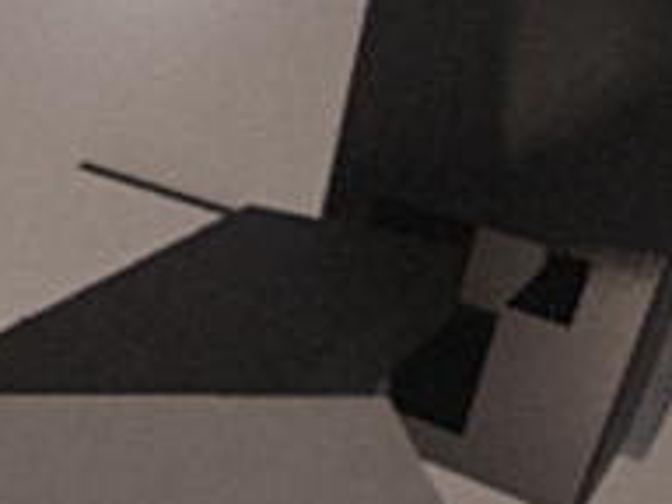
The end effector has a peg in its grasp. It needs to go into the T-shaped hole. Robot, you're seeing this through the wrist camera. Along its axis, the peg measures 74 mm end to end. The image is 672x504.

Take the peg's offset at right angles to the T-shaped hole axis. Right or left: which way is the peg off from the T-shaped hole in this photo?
It's off to the left.
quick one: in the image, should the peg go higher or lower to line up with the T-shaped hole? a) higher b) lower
b
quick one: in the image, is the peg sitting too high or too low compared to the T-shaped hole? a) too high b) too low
a
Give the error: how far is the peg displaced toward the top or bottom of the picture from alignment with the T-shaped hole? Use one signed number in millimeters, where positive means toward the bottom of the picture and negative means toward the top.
-1.0 mm
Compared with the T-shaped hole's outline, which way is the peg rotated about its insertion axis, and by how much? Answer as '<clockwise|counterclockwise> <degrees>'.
counterclockwise 7
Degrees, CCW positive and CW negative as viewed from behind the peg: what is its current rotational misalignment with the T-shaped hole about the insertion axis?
7°
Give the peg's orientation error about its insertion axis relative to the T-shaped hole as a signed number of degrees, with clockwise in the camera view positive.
-7°
